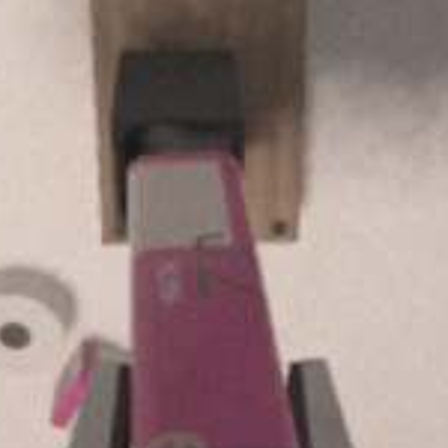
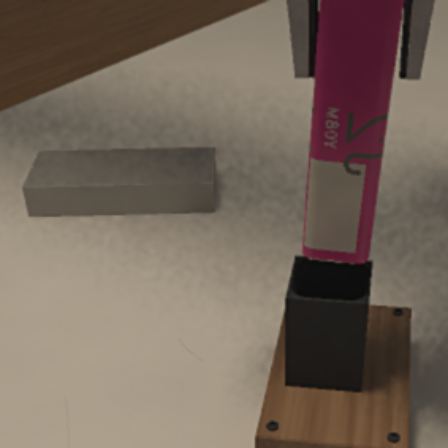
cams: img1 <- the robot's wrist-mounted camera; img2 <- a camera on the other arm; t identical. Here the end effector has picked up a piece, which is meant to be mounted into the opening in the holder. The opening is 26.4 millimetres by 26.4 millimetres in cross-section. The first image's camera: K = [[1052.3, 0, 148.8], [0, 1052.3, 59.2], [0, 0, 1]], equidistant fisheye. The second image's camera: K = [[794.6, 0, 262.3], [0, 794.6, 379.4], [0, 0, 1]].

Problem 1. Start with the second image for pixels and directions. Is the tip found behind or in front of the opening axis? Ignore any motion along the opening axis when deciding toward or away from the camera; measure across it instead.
behind

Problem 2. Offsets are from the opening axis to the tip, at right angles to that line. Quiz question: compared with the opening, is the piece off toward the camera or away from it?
Away from it

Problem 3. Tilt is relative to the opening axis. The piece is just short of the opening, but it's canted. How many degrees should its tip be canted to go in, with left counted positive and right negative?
-3°

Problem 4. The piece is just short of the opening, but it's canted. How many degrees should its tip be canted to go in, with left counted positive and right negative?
-3°

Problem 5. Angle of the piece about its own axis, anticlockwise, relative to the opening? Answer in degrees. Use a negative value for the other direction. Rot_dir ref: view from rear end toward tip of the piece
0
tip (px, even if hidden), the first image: [185, 200]
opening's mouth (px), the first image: [178, 179]
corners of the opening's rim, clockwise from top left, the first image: [116, 126], [238, 124], [237, 229], [120, 230]
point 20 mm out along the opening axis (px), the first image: [178, 226]
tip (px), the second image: [336, 245]
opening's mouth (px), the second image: [330, 278]
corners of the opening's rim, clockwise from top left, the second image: [298, 257], [369, 262], [365, 302], [289, 296]
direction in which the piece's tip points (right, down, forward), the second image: [-0.03, 0.77, 0.64]
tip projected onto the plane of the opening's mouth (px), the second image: [334, 276]
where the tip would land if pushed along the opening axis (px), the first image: [184, 171]
